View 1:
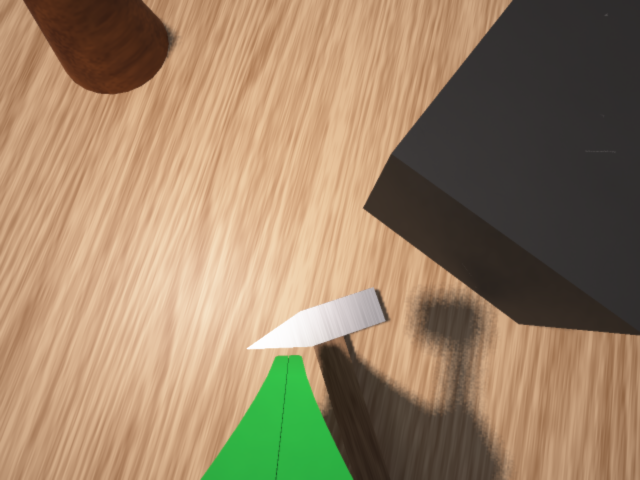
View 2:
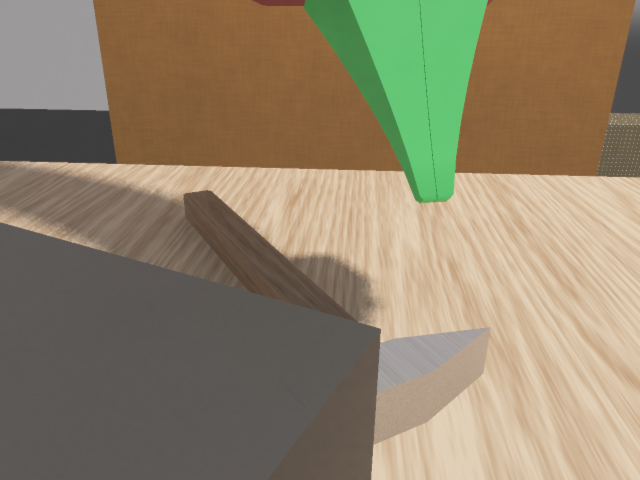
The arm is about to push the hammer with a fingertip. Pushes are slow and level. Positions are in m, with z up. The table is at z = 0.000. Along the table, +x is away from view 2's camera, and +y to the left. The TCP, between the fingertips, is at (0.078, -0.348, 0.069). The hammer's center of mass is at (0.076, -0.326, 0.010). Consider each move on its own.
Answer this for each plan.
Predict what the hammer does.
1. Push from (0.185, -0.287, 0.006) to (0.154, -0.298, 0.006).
It slides along with almost no turn.
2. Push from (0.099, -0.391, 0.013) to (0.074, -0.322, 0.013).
It slides along with almost no turn.
